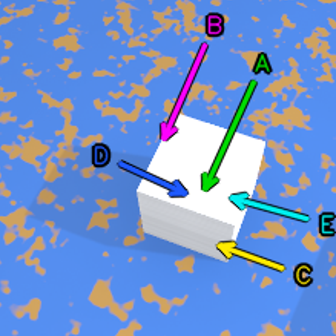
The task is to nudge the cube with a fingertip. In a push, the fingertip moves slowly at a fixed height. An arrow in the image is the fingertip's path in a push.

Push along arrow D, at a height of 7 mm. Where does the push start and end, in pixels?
From (120, 163) to (184, 193)

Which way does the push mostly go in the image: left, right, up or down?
right

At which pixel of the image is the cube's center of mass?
(201, 188)

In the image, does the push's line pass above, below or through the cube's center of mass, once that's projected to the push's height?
Through it

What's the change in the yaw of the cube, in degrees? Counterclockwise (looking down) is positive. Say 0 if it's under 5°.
0
